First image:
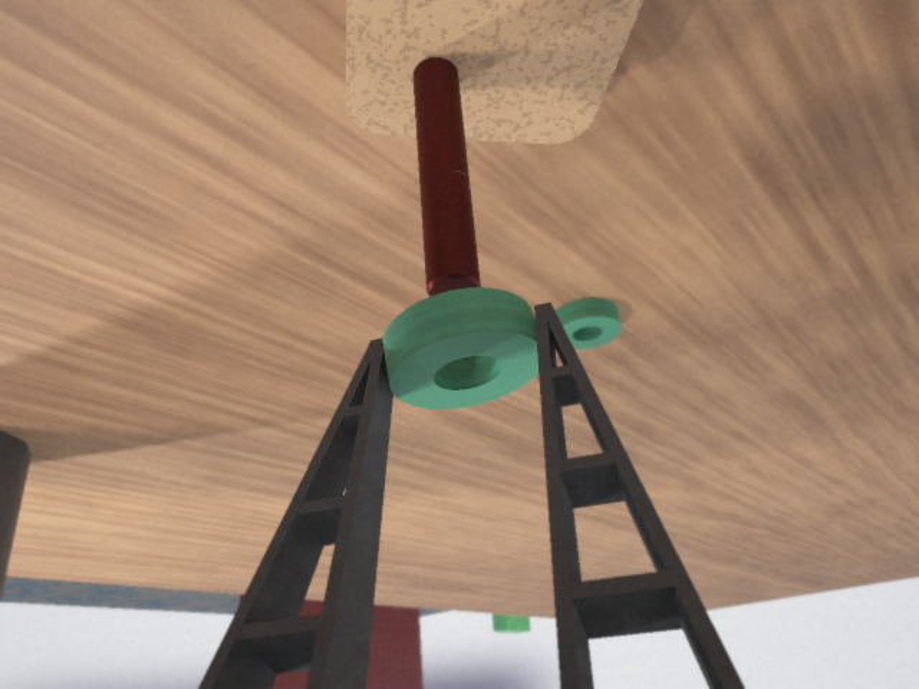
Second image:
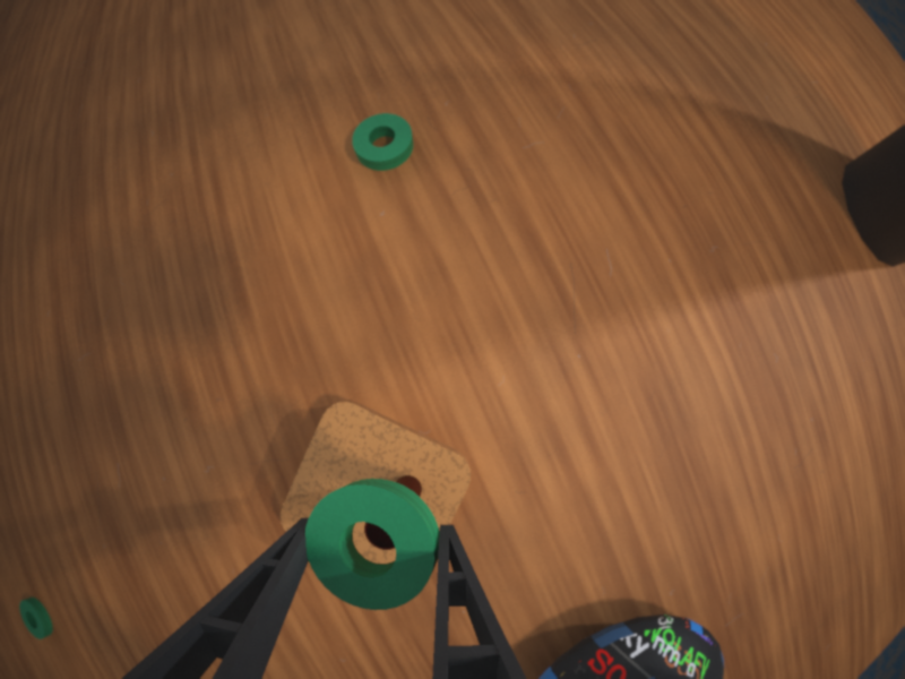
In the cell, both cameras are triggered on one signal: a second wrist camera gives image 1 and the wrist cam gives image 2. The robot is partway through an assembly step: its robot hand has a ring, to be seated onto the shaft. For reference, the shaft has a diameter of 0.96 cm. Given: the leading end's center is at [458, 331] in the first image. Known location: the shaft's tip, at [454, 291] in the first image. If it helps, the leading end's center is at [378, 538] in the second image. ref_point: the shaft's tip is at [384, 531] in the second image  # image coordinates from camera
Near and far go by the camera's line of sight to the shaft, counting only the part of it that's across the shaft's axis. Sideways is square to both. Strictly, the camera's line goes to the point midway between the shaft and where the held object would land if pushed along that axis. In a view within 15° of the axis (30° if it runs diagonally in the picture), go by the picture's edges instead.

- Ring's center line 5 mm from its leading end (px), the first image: [464, 356]
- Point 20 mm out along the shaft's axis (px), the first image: [462, 396]
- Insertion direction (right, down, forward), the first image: [-0.08, -0.89, 0.46]
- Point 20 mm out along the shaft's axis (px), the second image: [368, 560]
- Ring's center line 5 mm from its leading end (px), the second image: [371, 545]
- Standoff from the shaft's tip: 8 mm
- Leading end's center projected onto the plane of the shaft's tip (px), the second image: [384, 528]
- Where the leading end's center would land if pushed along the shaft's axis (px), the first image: [455, 293]
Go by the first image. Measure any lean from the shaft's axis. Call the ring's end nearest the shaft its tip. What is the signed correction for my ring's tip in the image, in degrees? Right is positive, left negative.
7°
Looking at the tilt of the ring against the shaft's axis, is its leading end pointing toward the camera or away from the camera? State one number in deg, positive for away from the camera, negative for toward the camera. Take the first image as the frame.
2
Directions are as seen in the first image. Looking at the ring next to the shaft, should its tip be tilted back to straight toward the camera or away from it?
Its tip should be tilted back toward the camera.
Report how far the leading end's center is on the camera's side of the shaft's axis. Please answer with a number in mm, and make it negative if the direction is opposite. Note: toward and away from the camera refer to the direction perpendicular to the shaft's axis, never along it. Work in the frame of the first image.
-1
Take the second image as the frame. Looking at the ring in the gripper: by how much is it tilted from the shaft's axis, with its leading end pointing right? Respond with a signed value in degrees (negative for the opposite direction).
6
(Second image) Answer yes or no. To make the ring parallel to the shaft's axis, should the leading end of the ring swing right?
No
